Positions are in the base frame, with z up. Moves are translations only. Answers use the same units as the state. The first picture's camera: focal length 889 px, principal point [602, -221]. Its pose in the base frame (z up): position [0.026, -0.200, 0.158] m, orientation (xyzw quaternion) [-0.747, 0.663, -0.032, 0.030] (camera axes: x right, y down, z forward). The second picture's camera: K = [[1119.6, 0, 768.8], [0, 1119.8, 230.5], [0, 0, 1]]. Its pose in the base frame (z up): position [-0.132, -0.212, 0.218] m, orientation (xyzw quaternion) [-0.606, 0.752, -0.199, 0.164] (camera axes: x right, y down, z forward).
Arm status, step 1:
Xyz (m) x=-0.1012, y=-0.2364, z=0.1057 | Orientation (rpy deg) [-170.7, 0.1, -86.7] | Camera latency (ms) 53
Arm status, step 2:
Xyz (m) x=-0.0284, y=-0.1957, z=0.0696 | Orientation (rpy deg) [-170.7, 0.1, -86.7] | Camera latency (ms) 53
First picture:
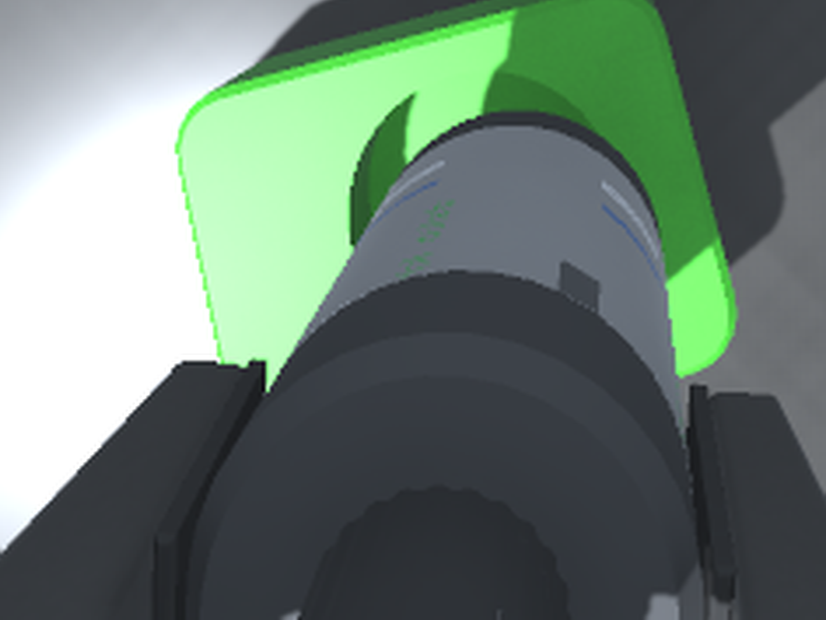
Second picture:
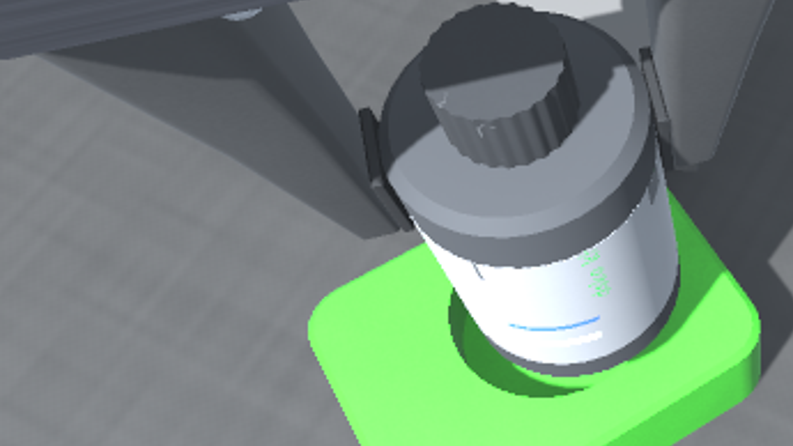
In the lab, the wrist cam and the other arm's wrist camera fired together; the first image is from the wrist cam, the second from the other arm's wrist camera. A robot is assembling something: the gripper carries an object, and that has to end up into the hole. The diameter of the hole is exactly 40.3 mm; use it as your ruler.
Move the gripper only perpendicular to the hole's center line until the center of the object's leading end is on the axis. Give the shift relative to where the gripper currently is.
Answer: x=0.0014, y=0.0061, z=0.0000
